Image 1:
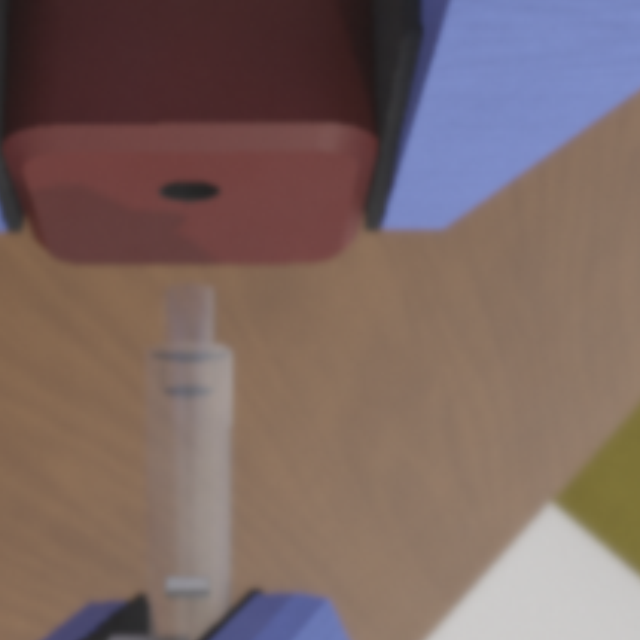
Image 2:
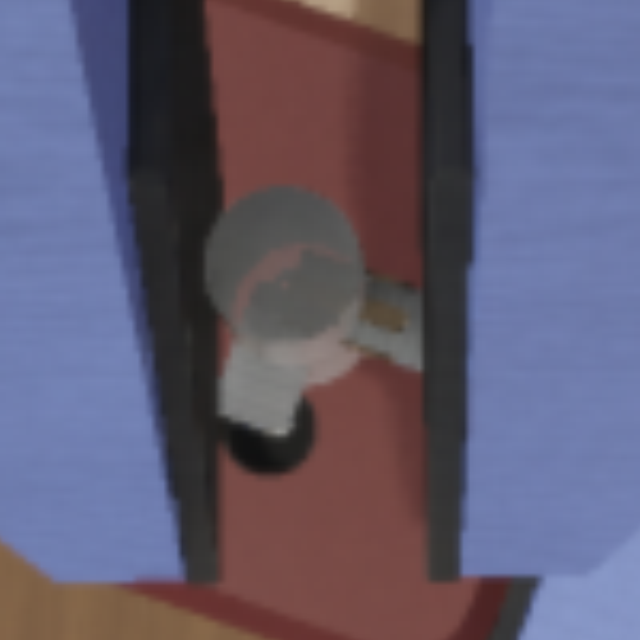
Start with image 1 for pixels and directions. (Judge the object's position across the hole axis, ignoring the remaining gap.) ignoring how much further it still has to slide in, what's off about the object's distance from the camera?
it's too far
